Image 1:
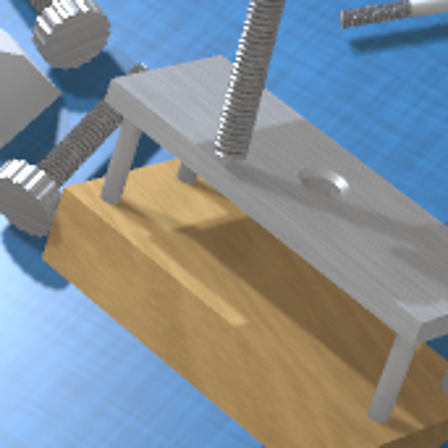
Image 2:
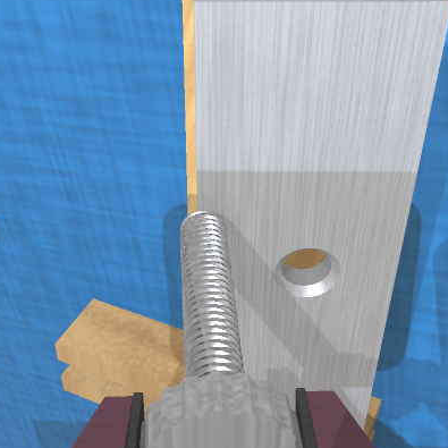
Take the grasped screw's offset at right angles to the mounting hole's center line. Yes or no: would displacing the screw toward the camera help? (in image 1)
No

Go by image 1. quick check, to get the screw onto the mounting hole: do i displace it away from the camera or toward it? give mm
away from the camera, 7.5 mm

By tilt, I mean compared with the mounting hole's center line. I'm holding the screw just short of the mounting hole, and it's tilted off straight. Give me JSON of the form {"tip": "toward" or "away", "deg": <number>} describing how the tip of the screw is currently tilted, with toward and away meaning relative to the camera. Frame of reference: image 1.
{"tip": "toward", "deg": 6}

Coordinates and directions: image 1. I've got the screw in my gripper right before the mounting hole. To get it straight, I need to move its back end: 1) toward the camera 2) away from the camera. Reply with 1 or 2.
1

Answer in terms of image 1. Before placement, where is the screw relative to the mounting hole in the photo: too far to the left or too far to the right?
It's too far to the left.

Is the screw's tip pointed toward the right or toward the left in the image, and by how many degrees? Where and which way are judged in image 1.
Toward the right, 4°
